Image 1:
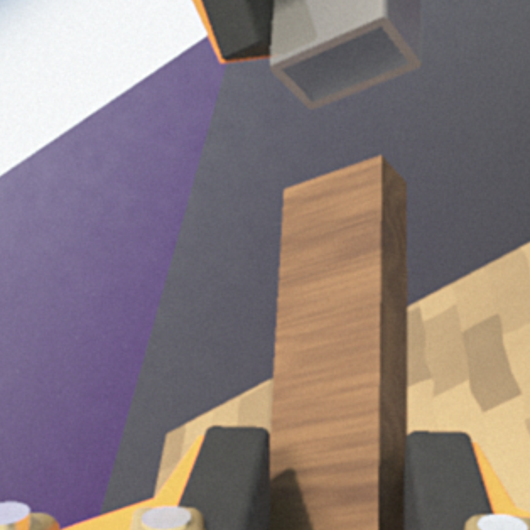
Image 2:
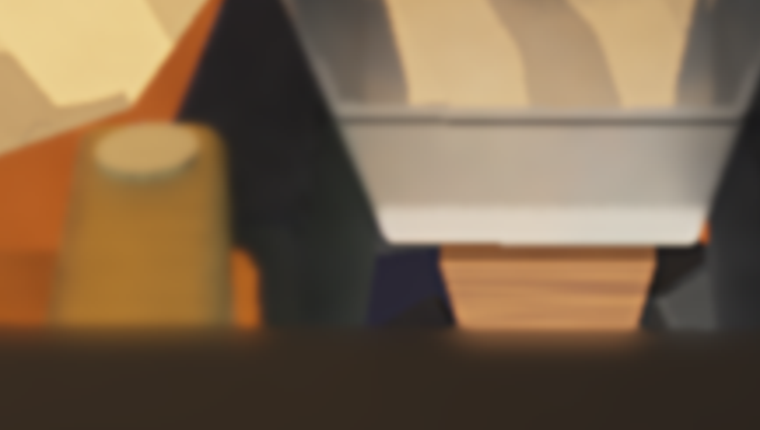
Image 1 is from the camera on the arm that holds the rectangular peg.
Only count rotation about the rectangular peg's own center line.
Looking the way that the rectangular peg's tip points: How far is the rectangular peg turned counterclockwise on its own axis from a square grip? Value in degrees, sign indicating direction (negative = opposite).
32

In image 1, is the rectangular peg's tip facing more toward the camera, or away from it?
away

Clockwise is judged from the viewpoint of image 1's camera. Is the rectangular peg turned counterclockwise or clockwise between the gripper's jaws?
counterclockwise

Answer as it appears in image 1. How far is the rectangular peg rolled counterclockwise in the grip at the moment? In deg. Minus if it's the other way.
32

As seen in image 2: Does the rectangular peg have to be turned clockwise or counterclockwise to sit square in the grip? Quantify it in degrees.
counterclockwise, 32°
